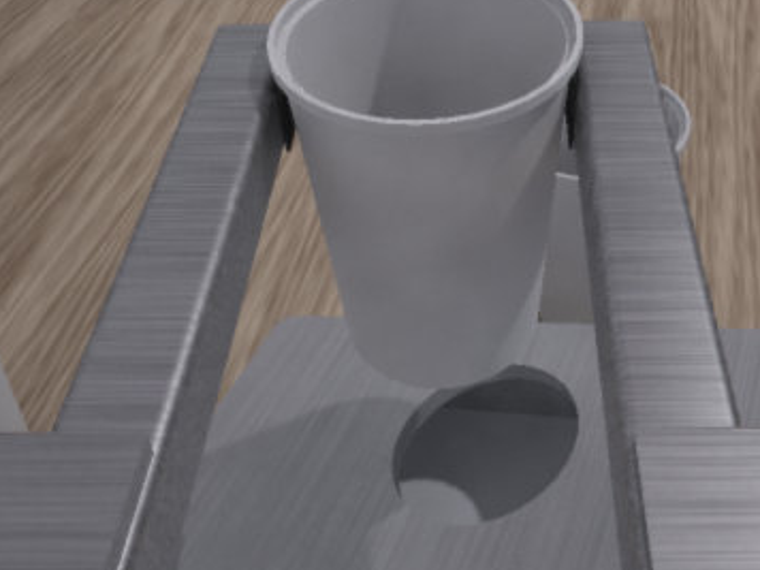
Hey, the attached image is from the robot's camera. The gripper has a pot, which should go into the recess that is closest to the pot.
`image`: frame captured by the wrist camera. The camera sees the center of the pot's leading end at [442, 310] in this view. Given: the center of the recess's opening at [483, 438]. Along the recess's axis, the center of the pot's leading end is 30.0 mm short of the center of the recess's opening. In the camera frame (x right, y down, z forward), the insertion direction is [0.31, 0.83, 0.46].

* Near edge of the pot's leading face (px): [471, 384]
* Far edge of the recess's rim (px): [456, 378]
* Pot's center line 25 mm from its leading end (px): [437, 215]
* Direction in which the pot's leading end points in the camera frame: [0.01, 0.80, 0.60]
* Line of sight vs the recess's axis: 45.3°
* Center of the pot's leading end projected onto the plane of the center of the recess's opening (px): [491, 416]
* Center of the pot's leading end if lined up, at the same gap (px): [433, 331]
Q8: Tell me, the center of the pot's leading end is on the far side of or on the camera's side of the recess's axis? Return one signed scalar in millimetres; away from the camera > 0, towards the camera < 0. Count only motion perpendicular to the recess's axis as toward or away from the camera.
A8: +4.7
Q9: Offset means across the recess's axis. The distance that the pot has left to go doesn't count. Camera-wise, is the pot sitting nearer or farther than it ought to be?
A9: farther
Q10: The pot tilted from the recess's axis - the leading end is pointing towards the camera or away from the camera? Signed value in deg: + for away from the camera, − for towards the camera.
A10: +13.2
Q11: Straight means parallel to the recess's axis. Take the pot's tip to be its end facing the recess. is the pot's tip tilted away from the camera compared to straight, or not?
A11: yes
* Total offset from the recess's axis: 5.7 mm
